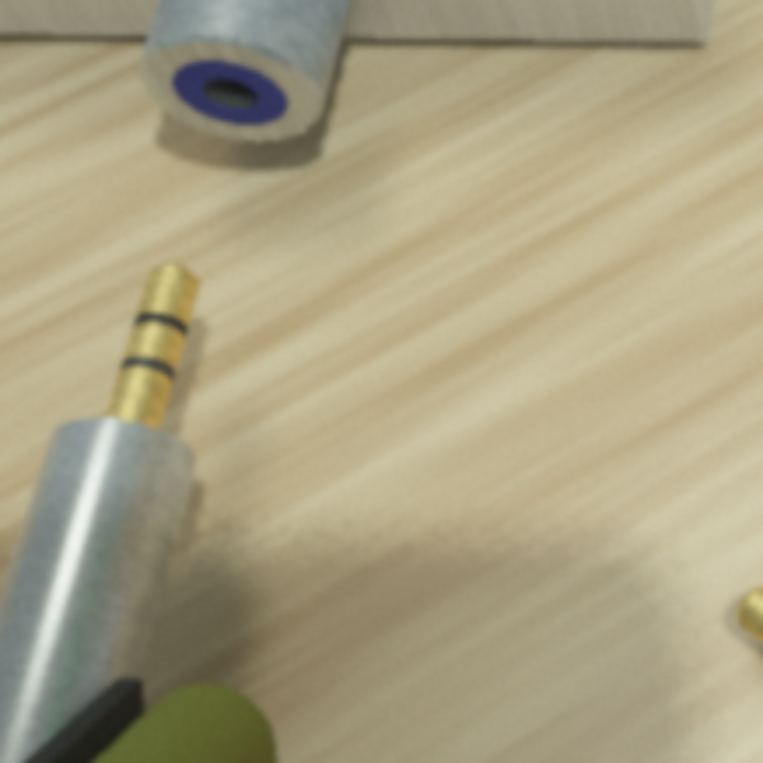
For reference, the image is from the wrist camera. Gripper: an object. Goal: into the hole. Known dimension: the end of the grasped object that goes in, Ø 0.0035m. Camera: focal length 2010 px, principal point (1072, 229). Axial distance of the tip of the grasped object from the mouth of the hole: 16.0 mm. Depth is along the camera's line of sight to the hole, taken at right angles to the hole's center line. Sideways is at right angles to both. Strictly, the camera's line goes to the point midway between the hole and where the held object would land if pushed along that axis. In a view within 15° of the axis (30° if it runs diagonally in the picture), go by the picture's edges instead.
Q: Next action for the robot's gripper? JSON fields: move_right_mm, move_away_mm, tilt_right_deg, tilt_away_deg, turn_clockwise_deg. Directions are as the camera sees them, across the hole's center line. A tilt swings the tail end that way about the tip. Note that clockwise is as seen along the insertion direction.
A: {"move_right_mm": 0.1, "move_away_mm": 0.2, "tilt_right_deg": 0, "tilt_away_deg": 0, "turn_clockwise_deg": 0}
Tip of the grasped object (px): (176, 272)
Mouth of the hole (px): (230, 93)
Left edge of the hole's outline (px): (202, 85)
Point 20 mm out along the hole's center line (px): (163, 322)
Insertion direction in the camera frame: [0.01, -0.84, 0.54]
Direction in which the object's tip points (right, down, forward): [0.01, -0.84, 0.55]
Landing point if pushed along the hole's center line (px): (229, 91)
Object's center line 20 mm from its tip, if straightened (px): (100, 532)
